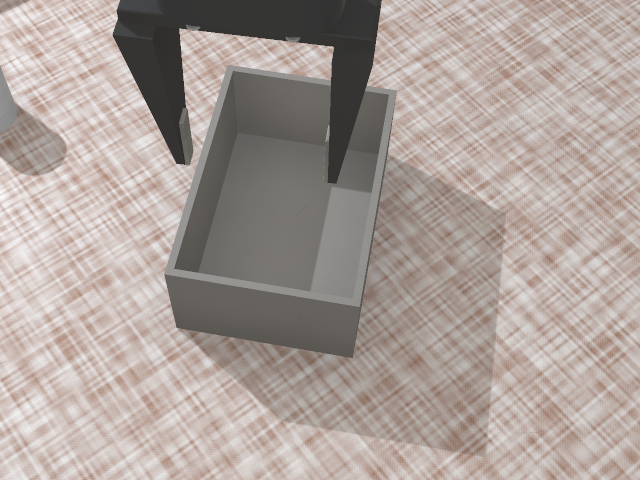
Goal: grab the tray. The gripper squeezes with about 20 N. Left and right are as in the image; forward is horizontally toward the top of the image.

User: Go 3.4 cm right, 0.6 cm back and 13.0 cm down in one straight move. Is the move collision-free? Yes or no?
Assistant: No
